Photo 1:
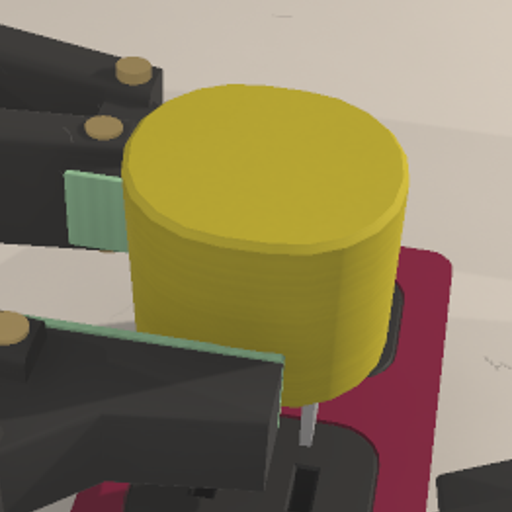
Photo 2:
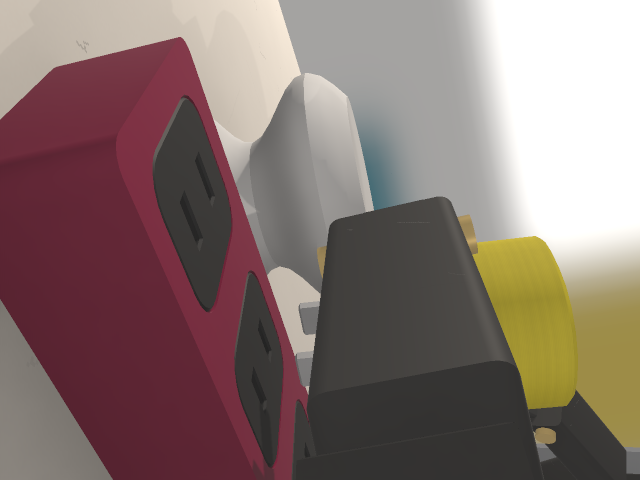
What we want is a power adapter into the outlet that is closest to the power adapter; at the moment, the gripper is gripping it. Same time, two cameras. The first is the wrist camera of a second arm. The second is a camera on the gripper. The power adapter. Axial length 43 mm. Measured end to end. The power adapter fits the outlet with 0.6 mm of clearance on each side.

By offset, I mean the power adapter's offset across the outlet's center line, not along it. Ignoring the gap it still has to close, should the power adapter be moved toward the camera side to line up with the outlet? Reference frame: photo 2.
No
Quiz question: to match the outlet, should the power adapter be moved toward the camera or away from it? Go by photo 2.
Away from it
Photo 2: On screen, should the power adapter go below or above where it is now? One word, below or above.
below
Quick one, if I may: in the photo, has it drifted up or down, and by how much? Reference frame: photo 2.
Up, 2.5 mm
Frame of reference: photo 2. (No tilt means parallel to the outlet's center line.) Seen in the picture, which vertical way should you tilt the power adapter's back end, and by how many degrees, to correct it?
Up, 4°
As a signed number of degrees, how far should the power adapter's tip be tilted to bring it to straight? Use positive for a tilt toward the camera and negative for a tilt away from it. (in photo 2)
-3°
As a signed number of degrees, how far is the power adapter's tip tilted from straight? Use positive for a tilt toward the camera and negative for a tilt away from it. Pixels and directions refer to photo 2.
+3°
